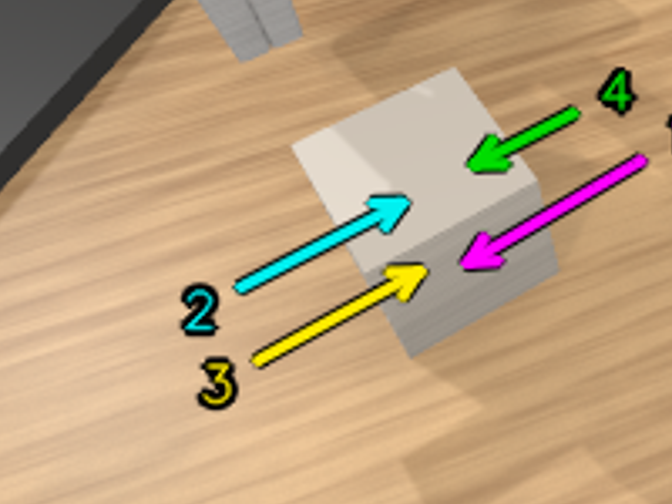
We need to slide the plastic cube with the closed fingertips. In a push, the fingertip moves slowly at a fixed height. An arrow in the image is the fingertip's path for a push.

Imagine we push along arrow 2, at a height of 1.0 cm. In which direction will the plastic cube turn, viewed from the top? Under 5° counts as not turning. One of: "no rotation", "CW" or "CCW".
CW
